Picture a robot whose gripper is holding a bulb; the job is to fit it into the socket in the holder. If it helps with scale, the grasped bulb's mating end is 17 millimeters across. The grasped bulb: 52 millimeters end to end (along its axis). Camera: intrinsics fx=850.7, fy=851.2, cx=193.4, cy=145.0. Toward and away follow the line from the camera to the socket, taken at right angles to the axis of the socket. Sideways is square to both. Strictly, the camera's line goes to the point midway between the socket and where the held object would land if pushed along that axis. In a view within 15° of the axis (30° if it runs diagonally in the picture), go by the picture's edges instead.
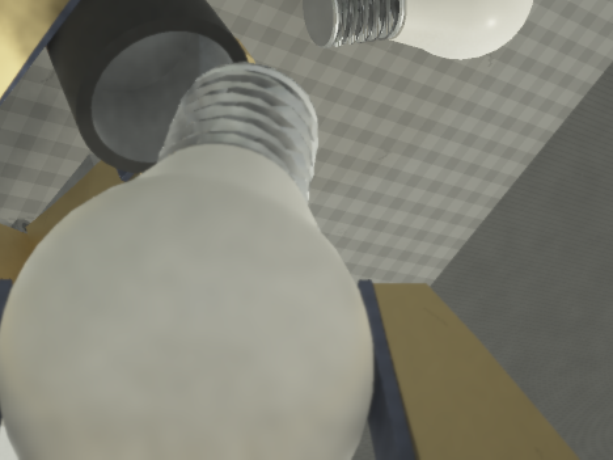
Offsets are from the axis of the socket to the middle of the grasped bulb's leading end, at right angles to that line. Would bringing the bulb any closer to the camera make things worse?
No

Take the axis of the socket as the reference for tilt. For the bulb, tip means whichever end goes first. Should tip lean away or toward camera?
toward

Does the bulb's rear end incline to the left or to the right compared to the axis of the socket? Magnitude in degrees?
left, 26.5°
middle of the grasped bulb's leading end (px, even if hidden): (248, 120)
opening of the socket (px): (166, 99)
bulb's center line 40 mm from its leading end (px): (175, 392)
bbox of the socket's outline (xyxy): [91, 31, 237, 162]
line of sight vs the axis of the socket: 36.8°
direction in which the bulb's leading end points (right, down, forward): [0.20, -0.57, 0.79]
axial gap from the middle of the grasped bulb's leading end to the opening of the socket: 4.3 mm
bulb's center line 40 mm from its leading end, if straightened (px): (429, 382)
